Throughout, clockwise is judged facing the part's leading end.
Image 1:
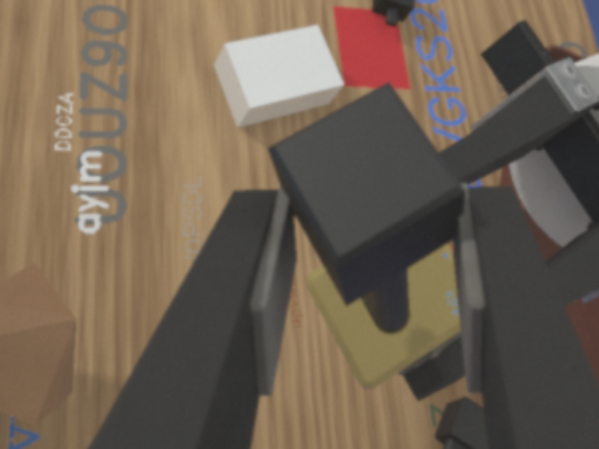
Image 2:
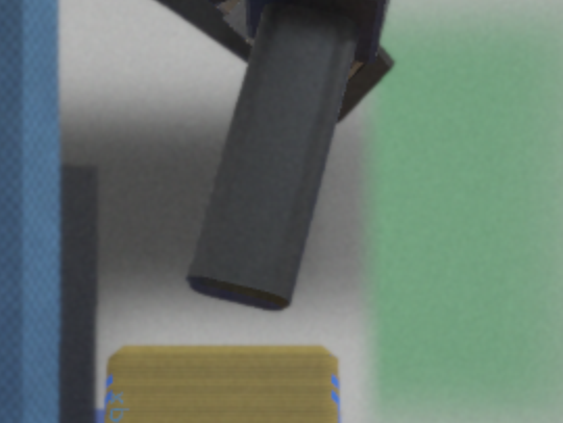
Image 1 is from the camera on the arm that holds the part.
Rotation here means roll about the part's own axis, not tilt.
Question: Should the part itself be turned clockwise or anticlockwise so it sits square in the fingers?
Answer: Anticlockwise
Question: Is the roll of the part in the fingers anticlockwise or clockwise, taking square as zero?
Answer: Clockwise
